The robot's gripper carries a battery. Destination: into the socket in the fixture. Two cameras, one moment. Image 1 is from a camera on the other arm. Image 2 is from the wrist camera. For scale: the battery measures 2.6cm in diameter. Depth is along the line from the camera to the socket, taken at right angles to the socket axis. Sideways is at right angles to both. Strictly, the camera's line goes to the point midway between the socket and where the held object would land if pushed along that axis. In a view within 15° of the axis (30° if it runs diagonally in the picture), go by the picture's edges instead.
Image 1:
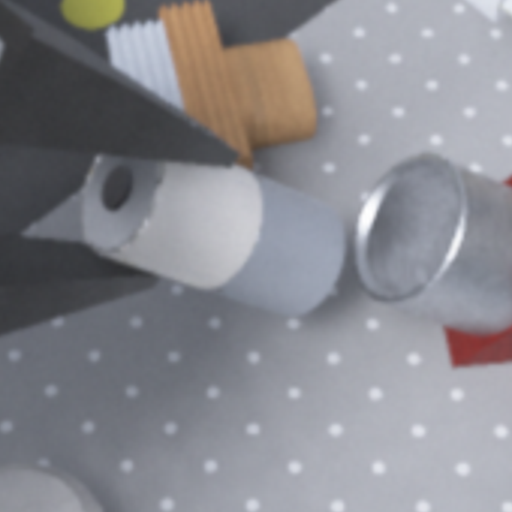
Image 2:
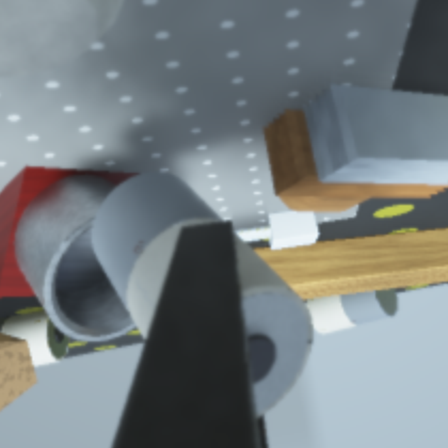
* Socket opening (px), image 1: [405, 227]
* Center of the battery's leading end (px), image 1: [302, 259]
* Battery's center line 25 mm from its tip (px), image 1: [216, 226]
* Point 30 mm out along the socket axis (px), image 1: [298, 185]
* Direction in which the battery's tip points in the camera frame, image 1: [0.74, 0.21, 0.64]
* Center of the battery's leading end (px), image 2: [146, 224]
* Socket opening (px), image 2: [112, 276]
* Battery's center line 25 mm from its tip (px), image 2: [190, 280]
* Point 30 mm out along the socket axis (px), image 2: [164, 338]
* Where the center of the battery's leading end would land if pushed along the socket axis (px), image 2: [123, 203]
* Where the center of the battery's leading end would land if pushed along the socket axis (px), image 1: [348, 275]
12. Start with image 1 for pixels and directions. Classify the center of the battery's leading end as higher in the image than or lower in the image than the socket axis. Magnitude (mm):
14 mm lower
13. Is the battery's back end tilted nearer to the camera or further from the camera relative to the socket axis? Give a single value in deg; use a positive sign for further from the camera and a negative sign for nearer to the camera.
-5
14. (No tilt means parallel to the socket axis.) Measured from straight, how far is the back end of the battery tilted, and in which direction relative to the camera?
5°, toward the camera
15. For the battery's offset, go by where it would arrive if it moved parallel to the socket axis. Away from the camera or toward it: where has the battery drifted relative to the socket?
Away from it
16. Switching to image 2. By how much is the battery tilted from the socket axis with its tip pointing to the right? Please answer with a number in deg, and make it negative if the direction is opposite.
5
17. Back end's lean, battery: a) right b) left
b
